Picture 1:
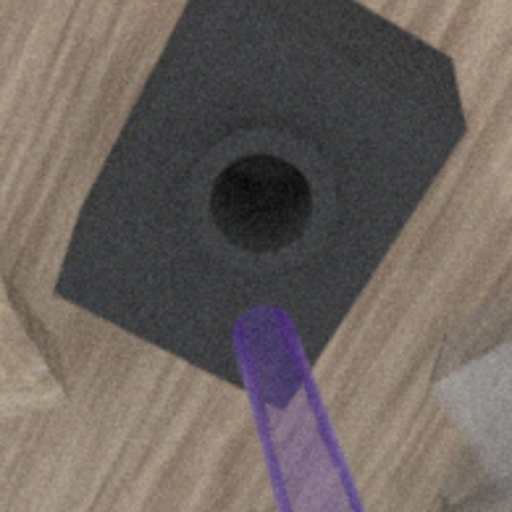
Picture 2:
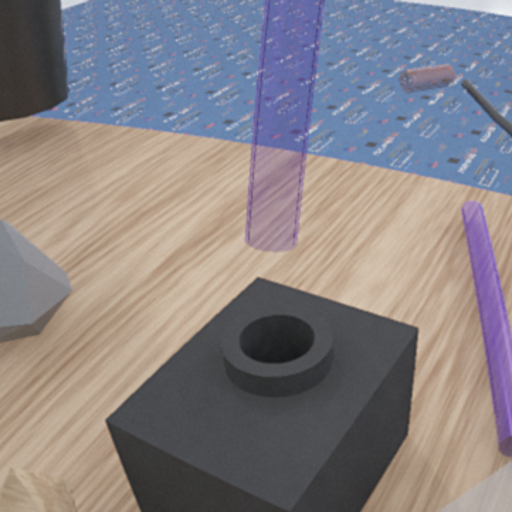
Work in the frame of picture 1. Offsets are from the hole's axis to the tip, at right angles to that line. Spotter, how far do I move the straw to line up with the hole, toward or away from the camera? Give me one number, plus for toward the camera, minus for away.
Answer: +8.2 mm
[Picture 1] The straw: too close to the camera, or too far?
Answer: Too far
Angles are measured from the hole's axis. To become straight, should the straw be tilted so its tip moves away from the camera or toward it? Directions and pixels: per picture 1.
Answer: It should be tilted so its tip moves toward the camera.
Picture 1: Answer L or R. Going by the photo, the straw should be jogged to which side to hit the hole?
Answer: L
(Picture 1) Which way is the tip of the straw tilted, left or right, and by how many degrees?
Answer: Left, 7 degrees
